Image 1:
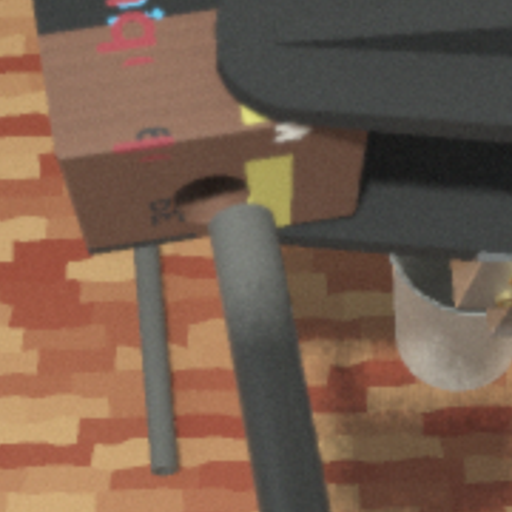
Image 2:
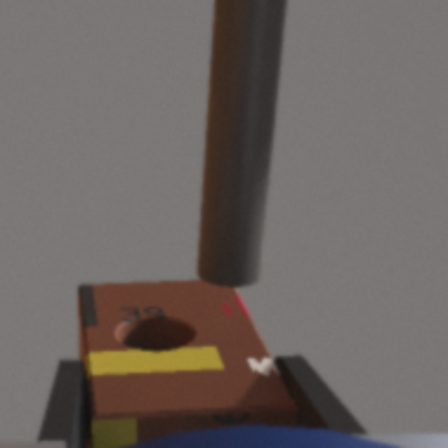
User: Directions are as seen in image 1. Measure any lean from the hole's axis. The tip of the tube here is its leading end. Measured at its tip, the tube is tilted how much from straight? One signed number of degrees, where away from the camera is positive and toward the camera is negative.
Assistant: +1.9°

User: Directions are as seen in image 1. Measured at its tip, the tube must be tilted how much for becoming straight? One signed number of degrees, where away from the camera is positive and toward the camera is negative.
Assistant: -1.9°

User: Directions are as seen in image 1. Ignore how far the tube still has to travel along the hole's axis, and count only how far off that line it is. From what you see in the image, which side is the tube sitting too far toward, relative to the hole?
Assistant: The right

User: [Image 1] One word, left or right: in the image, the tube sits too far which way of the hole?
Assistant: right

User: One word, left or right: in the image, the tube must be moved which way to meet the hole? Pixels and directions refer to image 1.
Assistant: left

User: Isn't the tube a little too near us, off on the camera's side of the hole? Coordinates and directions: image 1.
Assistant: Yes

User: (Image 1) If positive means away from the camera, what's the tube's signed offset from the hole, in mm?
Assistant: -10 mm
